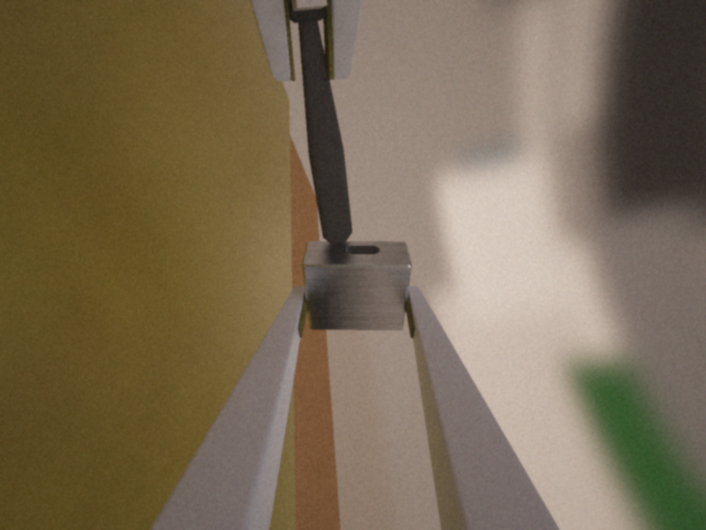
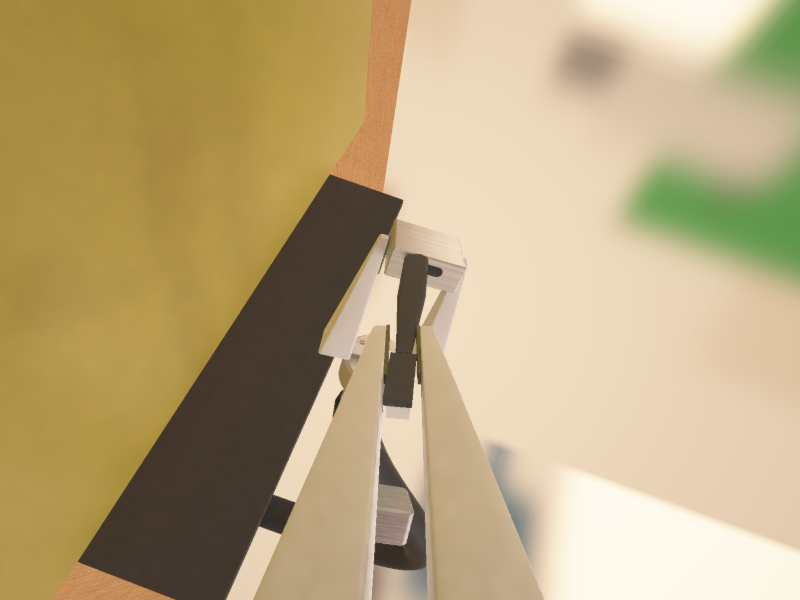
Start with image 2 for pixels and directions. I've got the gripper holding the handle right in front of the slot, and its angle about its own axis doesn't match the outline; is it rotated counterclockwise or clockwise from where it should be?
It's rotated 17° counterclockwise from where it should be.

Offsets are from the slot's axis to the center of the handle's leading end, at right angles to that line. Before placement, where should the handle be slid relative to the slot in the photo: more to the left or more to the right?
It should be slid more to the right.

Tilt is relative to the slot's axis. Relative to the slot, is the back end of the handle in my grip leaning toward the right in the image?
No

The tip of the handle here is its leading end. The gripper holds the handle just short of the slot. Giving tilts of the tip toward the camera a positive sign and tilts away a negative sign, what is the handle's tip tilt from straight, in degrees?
-2°

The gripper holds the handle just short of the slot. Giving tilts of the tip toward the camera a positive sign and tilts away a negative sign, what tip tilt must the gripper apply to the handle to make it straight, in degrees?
+2°

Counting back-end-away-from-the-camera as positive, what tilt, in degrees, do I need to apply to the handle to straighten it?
2 degrees

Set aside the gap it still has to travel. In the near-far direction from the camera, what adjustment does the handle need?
Move it farther from the camera.
